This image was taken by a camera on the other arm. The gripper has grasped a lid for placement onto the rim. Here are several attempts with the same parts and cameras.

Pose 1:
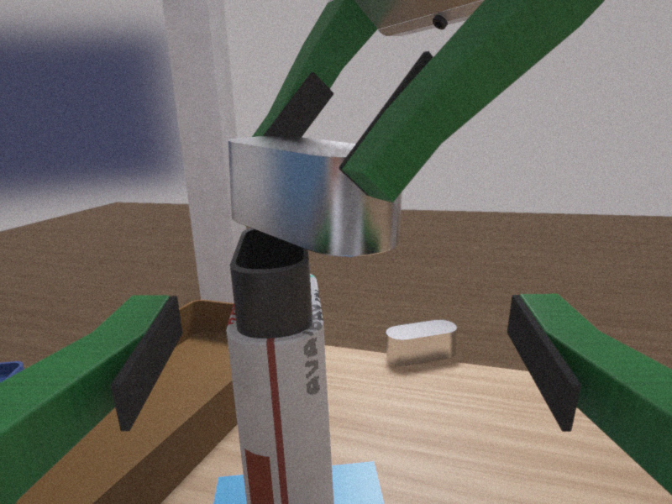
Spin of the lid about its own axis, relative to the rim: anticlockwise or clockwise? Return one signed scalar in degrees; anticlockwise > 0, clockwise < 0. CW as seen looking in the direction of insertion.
+35.1
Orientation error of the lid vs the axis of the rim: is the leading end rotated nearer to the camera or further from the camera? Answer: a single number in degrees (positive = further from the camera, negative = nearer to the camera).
+1.7
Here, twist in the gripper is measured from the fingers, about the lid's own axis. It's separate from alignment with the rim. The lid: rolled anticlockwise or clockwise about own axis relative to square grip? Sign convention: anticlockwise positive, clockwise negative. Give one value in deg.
+12.8

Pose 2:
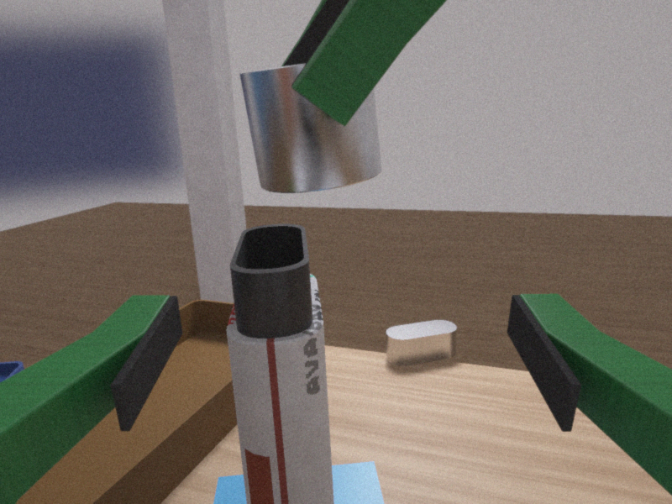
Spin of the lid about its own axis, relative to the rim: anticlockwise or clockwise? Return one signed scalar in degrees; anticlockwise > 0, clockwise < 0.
-2.1
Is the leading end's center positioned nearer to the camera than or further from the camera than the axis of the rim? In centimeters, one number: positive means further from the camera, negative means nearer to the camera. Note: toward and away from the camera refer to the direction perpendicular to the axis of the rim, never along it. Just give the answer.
-1.33
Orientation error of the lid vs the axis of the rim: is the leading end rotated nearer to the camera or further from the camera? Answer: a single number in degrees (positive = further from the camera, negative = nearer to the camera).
+4.4
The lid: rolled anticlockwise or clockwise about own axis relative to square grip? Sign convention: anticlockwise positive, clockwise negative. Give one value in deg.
-5.9

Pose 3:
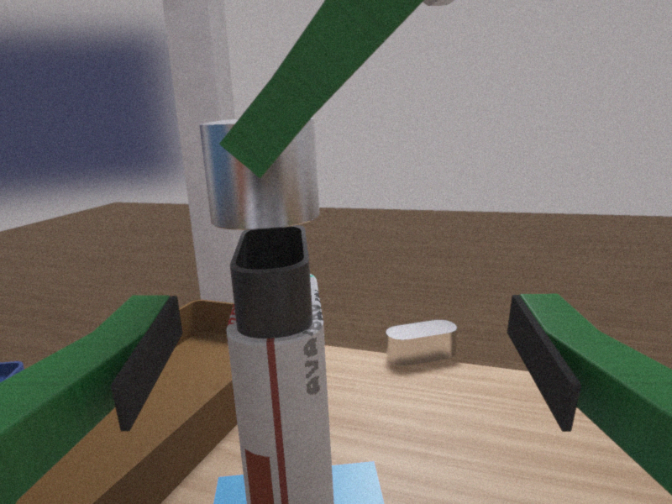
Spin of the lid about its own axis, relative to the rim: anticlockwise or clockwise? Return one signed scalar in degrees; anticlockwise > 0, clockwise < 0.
0.0
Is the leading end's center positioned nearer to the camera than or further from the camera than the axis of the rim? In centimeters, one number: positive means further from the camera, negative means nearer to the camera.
0.00
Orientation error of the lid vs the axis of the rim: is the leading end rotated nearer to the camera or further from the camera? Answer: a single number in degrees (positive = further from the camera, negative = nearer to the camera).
0.0
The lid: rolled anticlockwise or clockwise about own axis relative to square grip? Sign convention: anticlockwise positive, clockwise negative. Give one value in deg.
0.0

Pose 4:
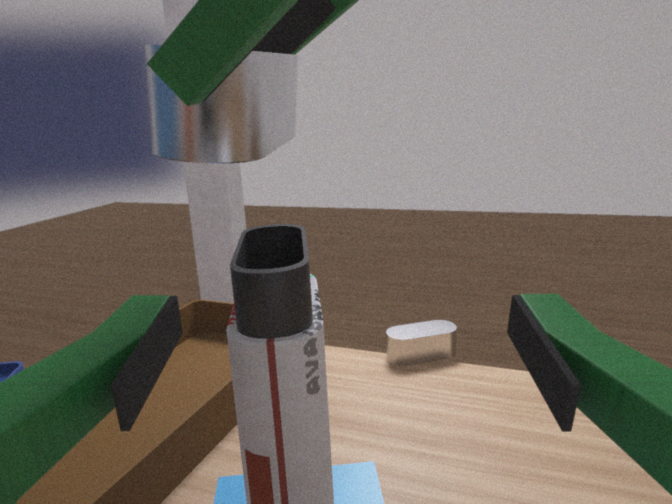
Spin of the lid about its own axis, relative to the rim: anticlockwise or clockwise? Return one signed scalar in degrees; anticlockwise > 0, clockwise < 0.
-12.4
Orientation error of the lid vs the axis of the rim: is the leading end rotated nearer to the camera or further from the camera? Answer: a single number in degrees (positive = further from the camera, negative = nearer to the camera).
+5.6
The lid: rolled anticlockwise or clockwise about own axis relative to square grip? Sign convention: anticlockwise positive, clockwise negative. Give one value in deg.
-4.8

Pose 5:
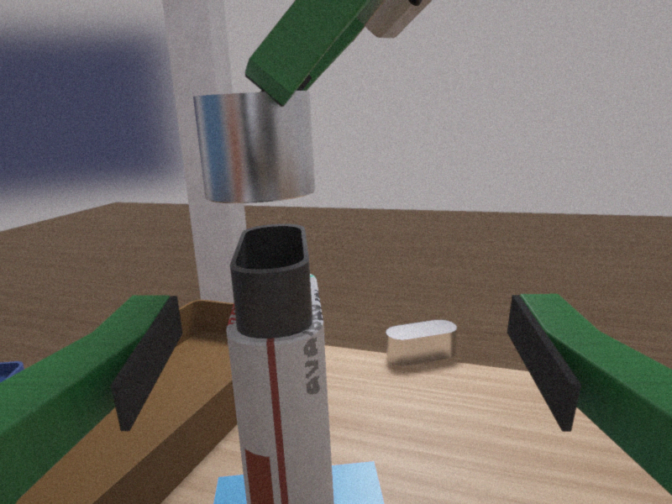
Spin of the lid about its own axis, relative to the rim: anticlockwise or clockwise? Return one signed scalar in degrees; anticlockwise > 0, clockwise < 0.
0.0
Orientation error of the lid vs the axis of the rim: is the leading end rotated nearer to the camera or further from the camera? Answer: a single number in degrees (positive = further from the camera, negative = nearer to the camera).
0.0
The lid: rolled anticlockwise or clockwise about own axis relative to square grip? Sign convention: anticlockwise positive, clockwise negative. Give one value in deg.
-11.7

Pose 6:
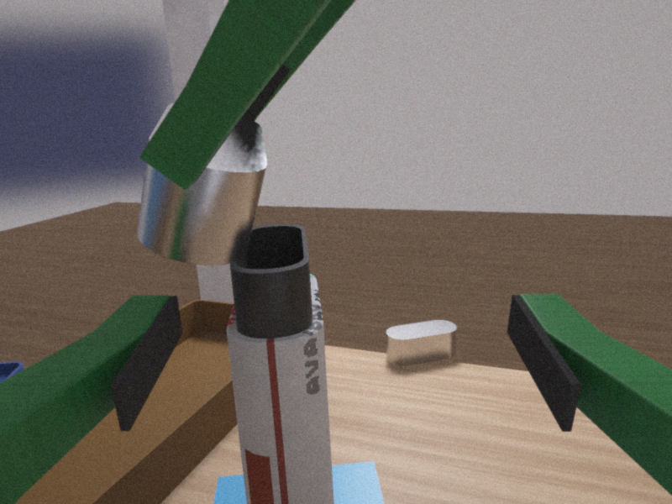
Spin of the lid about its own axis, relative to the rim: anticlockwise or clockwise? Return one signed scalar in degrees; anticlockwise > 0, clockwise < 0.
+5.8
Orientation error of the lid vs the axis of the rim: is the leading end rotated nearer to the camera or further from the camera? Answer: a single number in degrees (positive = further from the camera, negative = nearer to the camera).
+12.7
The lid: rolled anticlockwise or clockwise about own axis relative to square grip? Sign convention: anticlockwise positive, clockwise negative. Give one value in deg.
+7.4

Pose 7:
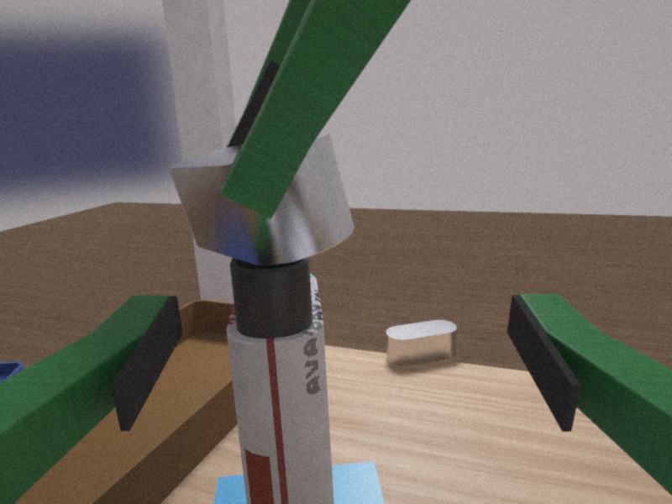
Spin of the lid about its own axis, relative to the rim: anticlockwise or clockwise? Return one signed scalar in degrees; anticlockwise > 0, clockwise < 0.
+30.4
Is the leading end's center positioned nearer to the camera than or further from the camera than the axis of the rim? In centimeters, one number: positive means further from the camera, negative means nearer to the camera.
-0.85
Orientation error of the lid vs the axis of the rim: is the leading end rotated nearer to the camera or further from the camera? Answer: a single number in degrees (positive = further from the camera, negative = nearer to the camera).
+0.7
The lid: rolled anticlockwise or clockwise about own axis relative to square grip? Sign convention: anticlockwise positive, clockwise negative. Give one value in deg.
+23.3

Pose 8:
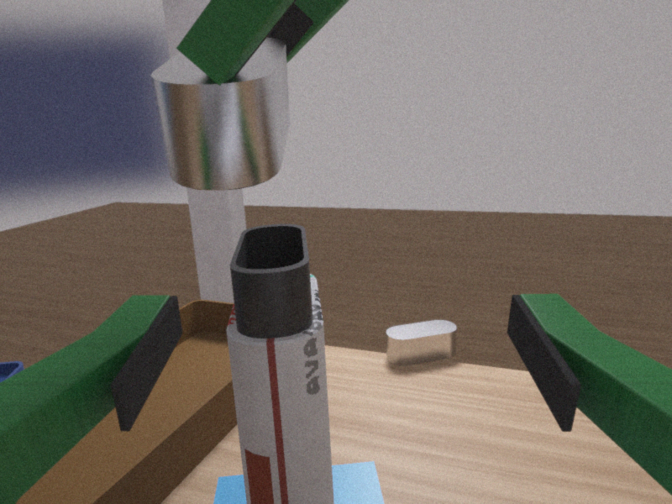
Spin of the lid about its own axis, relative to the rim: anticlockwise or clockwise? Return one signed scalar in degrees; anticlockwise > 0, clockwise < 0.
-4.9
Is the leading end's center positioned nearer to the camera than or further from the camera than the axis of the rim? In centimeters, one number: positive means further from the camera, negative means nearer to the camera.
+0.23
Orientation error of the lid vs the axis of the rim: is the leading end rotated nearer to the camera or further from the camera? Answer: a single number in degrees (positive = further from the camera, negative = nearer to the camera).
+15.5
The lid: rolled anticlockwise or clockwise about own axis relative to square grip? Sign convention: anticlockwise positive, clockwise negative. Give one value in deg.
-4.7
